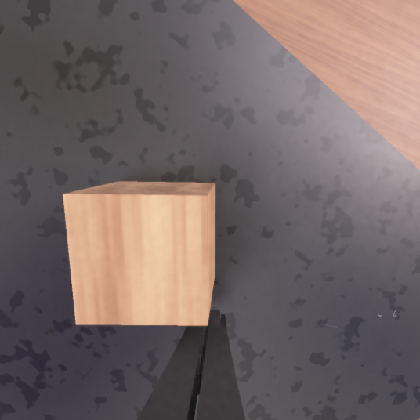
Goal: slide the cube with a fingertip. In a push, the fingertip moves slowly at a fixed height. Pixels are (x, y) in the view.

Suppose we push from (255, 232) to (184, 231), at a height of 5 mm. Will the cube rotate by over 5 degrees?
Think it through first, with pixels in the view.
In the view, it goes mostly left.
The center of mass is at (156, 242). Projected to the push's height, it's at (166, 231).
The push's line passes through the center of mass.
Pushing left, through the center of mass, slides it with almost no turn.
Answer: No
